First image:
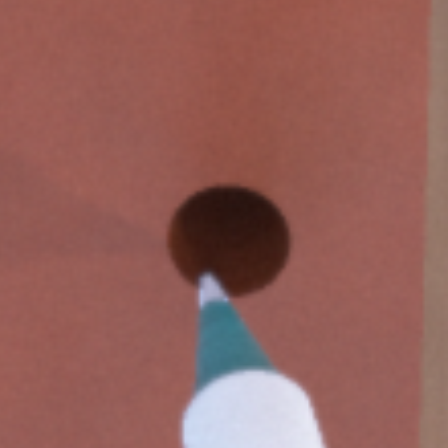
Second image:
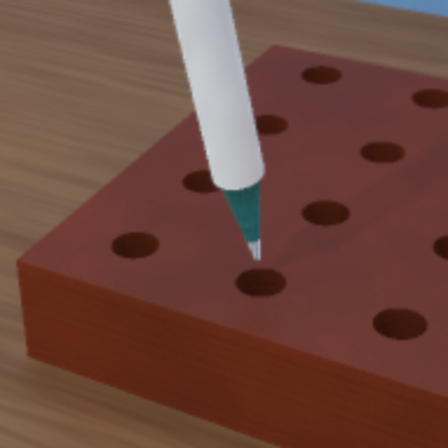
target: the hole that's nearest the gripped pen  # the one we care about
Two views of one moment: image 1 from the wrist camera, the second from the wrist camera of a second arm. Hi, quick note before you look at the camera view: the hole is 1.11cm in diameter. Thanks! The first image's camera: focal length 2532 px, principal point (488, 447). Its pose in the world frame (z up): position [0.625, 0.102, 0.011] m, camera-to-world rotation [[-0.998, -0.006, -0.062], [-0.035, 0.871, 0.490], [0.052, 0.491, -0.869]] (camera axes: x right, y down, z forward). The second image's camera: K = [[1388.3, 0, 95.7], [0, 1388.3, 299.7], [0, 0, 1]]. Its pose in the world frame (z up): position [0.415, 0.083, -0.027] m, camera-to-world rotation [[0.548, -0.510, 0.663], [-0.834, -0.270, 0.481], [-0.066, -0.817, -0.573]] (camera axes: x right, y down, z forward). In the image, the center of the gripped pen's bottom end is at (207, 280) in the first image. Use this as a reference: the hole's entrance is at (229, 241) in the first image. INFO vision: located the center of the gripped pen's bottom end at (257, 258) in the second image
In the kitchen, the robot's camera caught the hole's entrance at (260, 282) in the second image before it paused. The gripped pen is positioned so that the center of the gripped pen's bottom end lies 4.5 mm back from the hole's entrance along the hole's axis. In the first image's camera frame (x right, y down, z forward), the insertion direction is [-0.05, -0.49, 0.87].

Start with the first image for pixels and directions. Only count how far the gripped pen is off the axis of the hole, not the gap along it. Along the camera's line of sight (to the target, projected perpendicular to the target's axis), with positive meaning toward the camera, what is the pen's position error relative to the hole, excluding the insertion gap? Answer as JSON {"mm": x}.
{"mm": -1.9}

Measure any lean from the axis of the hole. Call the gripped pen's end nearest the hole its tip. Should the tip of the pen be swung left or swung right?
It should be swung right.

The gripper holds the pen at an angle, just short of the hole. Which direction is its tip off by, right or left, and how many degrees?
Left, 11 degrees

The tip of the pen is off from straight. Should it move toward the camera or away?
away

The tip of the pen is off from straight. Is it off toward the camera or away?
toward
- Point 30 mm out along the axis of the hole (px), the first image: (214, 400)
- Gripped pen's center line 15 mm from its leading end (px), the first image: (232, 372)
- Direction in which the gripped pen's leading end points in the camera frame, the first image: [-0.23, -0.56, 0.79]
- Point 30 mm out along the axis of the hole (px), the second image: (261, 160)
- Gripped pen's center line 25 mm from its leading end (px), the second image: (236, 166)
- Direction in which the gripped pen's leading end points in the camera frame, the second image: [0.24, 0.73, 0.64]
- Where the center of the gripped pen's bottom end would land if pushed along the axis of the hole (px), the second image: (257, 276)
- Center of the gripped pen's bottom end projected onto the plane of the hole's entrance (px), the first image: (209, 258)

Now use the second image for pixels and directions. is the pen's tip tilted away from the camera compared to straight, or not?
yes

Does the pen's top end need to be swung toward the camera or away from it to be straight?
The top end needs to be swung away from the camera.
